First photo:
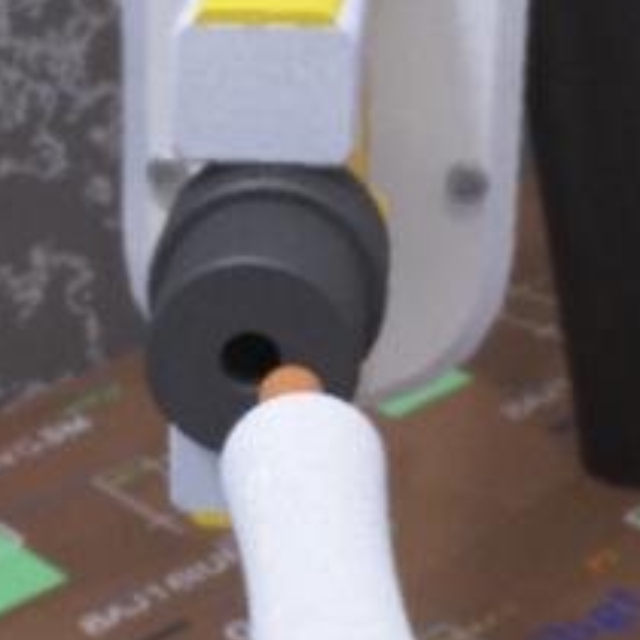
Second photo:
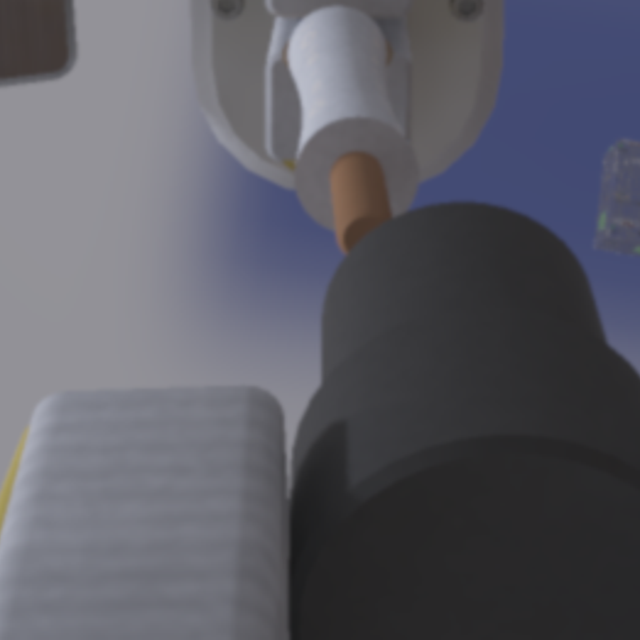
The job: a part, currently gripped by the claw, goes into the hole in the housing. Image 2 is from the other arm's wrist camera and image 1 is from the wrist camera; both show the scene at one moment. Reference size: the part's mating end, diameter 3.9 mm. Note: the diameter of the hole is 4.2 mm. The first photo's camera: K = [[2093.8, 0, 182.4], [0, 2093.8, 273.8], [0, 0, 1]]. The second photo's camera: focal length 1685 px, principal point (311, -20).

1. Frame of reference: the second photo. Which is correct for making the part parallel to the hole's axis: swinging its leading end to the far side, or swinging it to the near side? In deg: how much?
far side, 7 degrees
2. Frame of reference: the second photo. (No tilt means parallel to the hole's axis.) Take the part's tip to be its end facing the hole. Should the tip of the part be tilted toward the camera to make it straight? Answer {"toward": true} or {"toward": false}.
{"toward": false}
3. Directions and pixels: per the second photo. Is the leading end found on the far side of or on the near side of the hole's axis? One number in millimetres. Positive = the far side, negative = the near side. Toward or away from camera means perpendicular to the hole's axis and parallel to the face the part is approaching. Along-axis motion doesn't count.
3.4
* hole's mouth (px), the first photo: (250, 361)
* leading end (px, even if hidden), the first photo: (290, 392)
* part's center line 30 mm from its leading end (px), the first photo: (327, 619)
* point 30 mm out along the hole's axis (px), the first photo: (204, 561)
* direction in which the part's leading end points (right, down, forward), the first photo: [-0.01, -0.30, 0.95]
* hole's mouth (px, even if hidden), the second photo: (457, 319)
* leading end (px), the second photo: (366, 238)
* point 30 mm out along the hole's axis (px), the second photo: (424, 98)
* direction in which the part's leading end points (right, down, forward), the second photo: [0.03, 0.22, -0.97]
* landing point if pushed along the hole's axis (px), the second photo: (375, 380)
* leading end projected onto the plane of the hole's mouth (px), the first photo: (306, 300)
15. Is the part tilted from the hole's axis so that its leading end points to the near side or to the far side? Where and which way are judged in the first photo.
far side
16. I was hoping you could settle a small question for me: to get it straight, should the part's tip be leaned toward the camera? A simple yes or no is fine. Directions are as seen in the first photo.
Yes
